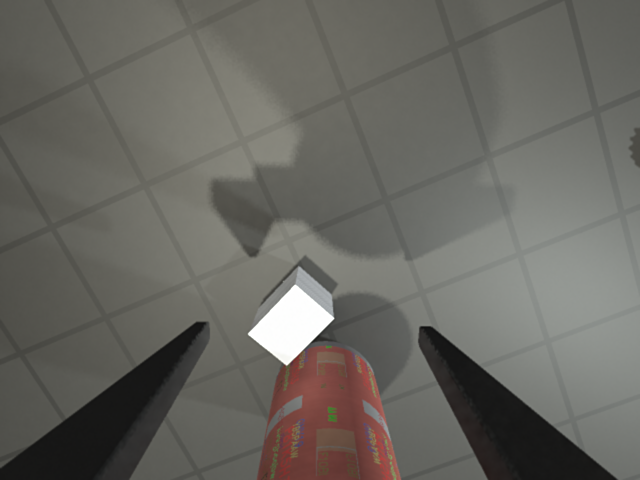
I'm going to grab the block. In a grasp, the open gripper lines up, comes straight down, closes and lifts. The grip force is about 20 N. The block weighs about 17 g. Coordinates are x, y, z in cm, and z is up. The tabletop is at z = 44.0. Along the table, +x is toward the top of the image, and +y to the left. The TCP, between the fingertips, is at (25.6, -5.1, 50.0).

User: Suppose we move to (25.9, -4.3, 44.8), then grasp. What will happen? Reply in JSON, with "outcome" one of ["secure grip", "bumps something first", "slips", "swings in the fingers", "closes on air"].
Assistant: {"outcome": "slips"}

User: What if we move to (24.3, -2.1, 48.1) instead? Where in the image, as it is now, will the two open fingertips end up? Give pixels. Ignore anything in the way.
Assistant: (148, 338) and (326, 341)

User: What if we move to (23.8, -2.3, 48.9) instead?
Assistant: (145, 361) and (331, 365)

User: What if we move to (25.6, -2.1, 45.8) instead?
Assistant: (168, 287) and (325, 290)

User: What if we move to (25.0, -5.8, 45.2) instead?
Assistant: (254, 295) and (404, 298)

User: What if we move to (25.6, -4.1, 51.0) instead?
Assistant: (169, 344) and (395, 349)

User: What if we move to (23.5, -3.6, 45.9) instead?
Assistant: (204, 331) and (358, 335)
